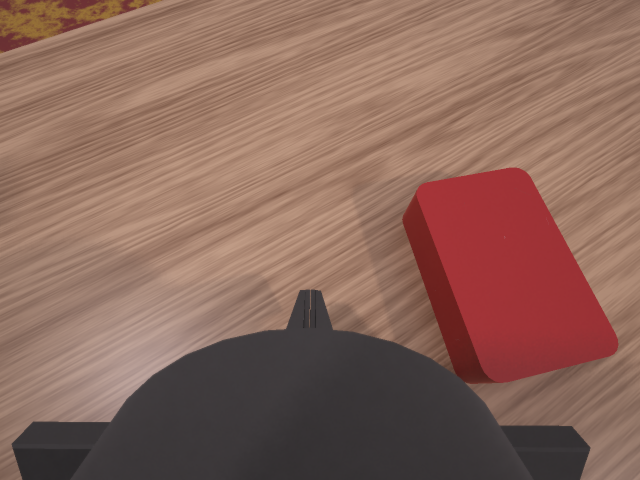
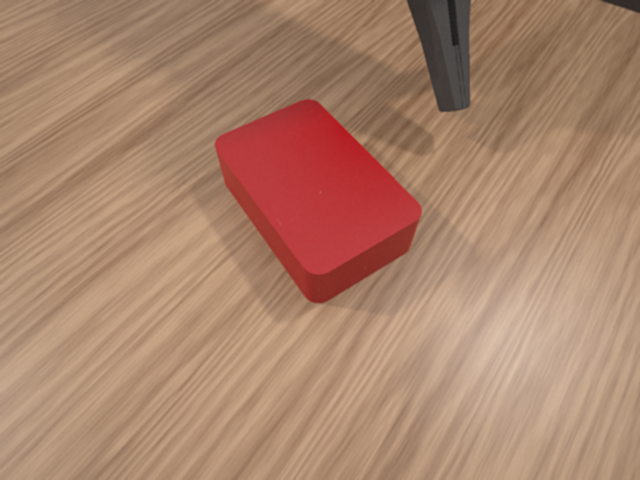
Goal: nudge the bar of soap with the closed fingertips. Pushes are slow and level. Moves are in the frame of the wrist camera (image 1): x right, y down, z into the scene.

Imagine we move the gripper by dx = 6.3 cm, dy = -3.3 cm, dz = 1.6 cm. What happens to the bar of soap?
It slides, and turns clockwise by about 15° (seen from above).
